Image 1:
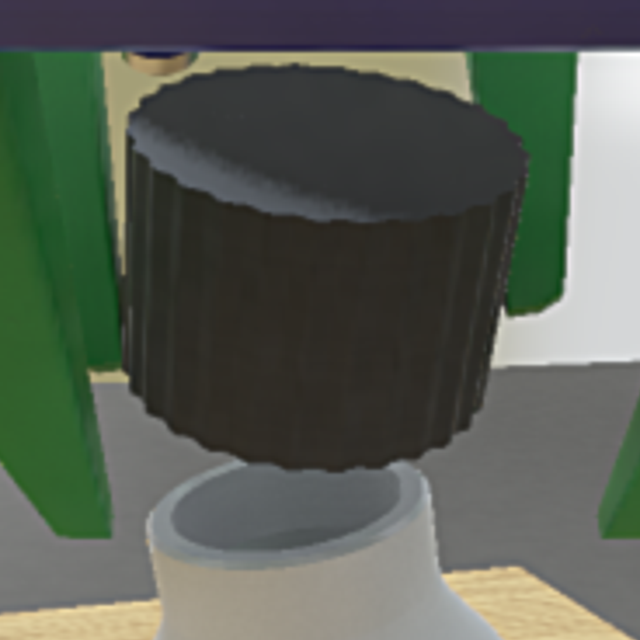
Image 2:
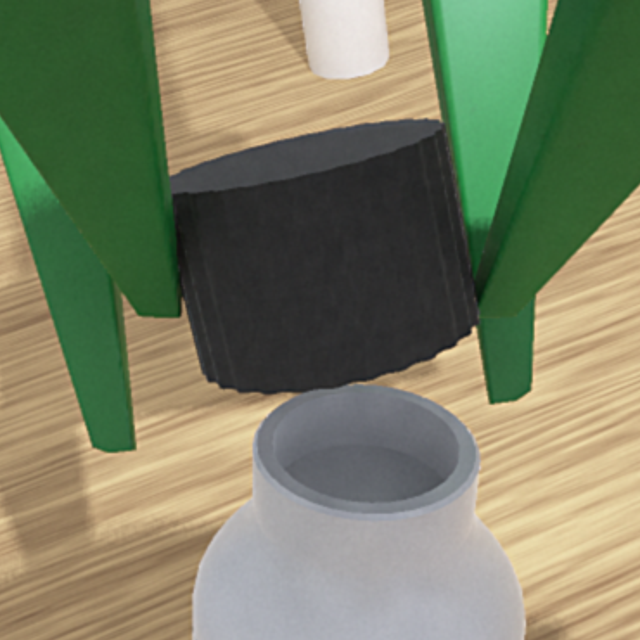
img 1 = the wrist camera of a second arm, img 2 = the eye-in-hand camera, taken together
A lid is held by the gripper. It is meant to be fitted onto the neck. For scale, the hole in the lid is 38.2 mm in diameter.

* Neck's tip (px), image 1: (286, 499)
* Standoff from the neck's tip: 17.9 mm
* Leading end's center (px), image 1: (304, 367)
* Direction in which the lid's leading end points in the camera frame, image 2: [0.22, 0.95, 0.23]
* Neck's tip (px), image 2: (365, 443)
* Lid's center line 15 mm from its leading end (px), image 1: (316, 254)
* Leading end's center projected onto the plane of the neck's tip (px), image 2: (335, 434)
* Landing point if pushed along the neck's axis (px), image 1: (323, 503)
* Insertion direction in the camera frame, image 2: [0.00, 0.89, 0.46]
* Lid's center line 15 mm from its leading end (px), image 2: (318, 246)
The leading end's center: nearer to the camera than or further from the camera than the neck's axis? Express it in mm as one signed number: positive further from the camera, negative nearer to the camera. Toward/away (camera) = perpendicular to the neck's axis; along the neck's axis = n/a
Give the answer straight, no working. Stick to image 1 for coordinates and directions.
-2.8
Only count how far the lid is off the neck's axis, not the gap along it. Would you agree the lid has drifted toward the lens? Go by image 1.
Yes
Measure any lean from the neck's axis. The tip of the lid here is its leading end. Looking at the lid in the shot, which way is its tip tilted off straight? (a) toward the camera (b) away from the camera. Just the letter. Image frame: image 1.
b
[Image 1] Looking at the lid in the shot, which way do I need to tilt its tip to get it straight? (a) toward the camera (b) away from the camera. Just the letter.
a
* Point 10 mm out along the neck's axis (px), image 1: (275, 426)
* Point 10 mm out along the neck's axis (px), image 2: (368, 390)
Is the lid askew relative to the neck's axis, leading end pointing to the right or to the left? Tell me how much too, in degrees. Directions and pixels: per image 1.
12° left
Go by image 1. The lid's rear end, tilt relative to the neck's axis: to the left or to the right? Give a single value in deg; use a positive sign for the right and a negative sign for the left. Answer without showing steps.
12
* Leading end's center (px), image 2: (338, 338)
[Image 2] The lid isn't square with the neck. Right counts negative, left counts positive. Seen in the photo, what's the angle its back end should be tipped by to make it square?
-14°
